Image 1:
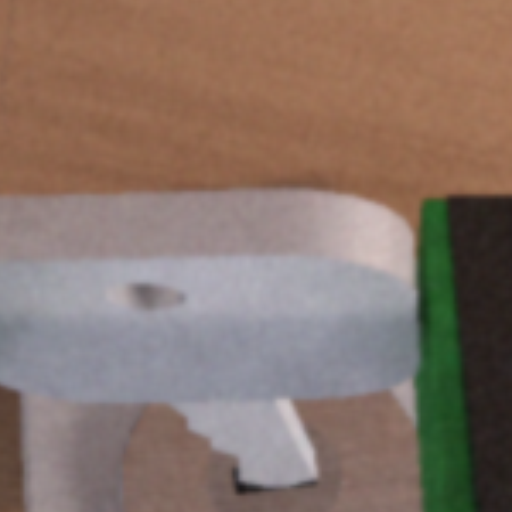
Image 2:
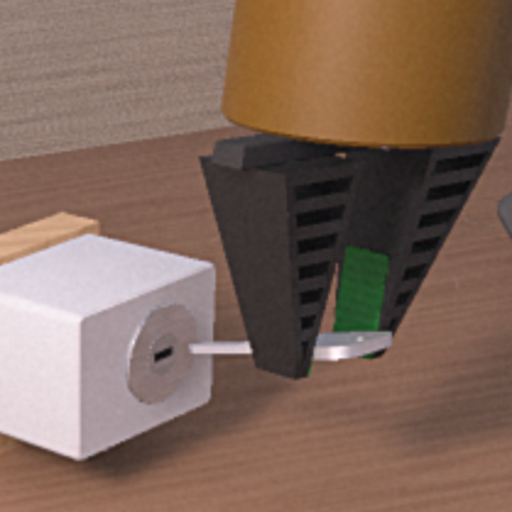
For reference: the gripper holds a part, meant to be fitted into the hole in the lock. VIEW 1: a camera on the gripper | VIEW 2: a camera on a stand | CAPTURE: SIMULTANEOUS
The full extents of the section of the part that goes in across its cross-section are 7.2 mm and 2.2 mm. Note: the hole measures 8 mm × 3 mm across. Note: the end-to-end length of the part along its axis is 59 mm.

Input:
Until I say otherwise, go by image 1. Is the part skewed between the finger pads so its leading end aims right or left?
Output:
right

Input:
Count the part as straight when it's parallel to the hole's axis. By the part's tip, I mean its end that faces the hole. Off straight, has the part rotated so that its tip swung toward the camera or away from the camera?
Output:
Away from the camera

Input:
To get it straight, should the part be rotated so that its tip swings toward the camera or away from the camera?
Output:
Toward the camera

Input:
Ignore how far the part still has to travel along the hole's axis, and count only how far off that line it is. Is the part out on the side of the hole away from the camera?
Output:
No

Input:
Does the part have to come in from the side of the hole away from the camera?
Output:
No

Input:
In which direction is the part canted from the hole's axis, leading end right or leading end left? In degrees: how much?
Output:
right, 6°

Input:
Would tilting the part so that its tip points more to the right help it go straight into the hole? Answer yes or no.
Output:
no

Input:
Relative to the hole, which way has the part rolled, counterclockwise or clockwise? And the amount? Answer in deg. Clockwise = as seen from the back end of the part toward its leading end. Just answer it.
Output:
clockwise, 7°
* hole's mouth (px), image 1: (274, 476)
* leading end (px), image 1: (277, 473)
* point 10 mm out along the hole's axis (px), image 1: (269, 433)
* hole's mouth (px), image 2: (163, 354)
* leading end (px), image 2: (191, 348)
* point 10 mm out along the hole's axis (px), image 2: (189, 361)
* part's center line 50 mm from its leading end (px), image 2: (344, 345)
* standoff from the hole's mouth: 10.6 mm
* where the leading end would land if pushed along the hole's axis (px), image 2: (163, 340)

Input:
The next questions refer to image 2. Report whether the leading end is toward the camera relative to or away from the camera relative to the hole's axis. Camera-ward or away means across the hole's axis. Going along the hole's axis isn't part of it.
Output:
toward

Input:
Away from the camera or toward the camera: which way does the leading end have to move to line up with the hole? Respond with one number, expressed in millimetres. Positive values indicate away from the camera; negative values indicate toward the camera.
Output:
2.1

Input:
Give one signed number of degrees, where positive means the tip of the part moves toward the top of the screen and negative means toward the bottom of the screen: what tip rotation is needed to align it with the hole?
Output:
14

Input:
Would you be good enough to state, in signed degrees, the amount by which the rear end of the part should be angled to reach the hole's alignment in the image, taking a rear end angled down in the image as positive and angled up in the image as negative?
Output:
+14°
